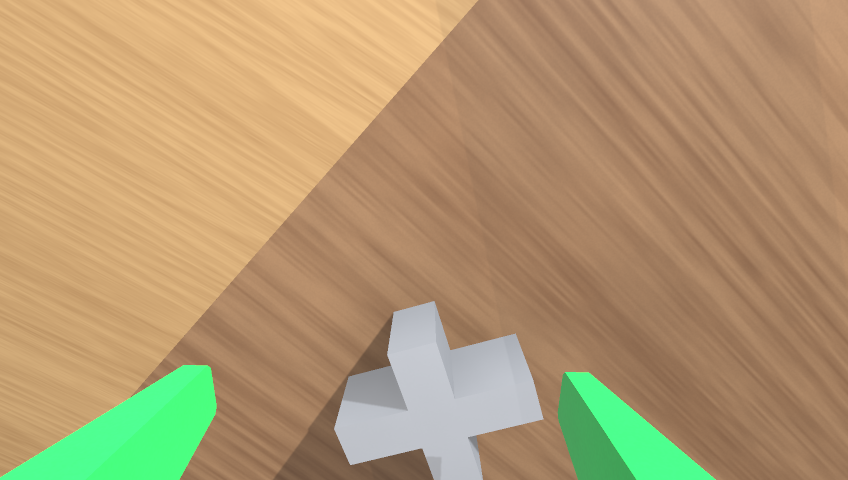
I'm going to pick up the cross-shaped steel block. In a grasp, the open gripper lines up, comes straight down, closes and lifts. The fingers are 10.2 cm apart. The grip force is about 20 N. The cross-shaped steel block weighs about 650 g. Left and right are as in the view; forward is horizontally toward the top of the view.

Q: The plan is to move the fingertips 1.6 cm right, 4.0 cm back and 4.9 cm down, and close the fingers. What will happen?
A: It's held firmly, and lifts cleanly.
